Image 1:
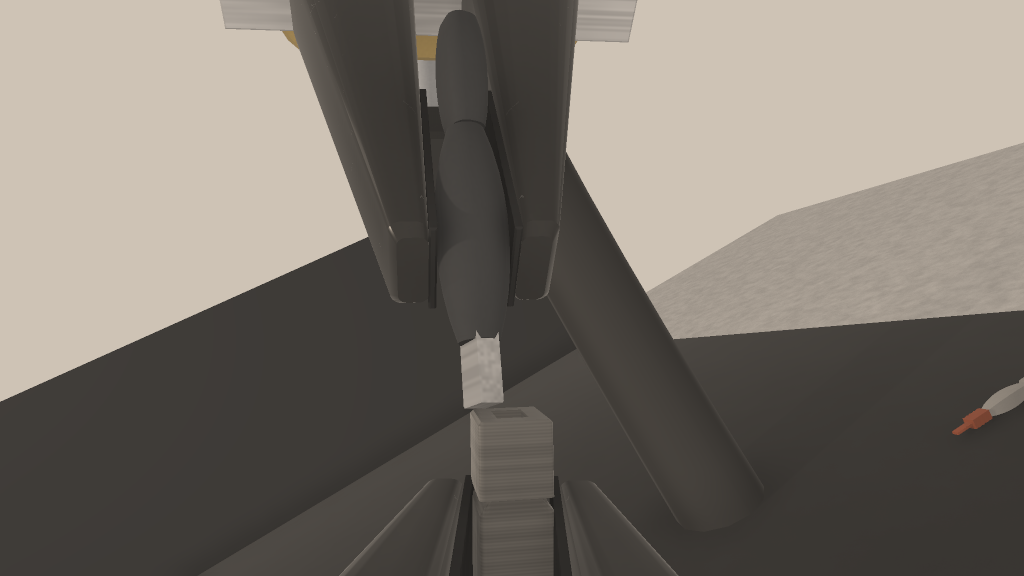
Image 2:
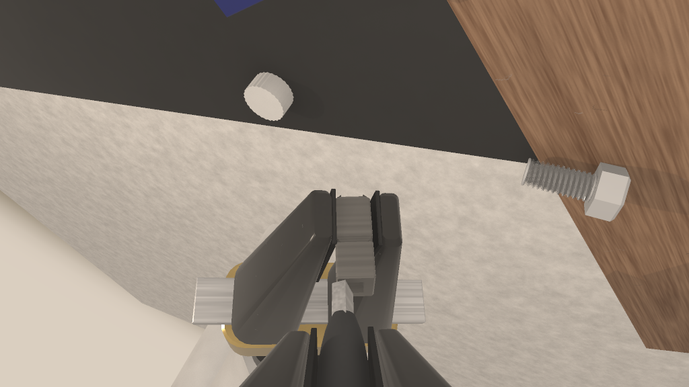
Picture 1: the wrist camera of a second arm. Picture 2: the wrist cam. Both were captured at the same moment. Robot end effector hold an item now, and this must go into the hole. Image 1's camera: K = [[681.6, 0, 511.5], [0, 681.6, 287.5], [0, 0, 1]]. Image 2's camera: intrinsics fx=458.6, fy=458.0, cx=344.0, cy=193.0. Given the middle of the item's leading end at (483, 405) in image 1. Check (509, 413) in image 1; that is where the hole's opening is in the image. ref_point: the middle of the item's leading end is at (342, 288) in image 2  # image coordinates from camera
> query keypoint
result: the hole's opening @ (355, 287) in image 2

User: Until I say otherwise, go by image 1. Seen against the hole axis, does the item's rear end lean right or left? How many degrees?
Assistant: 3 degrees left

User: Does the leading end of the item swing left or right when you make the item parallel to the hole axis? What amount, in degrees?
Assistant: 3 degrees left

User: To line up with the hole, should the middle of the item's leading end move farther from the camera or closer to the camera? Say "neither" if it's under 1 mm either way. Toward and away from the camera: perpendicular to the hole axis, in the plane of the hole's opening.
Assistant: Closer

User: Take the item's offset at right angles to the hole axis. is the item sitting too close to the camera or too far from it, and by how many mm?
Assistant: too far from the camera, 1.7 mm

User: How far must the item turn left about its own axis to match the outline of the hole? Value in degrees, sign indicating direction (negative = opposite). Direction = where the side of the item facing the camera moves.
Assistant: 20

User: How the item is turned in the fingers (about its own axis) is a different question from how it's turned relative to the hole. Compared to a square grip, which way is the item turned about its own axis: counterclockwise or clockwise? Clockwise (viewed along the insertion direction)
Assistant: Counterclockwise

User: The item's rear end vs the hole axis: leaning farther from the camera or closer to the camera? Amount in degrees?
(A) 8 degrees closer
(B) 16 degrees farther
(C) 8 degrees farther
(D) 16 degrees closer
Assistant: B
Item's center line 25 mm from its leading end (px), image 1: (471, 228)
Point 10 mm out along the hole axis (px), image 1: (507, 336)
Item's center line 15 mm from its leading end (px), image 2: (343, 344)
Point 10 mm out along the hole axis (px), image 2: (357, 328)
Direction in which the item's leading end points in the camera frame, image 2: [-0.01, -0.62, 0.78]
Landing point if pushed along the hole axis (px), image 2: (342, 284)
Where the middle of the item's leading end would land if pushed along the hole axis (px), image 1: (483, 412)
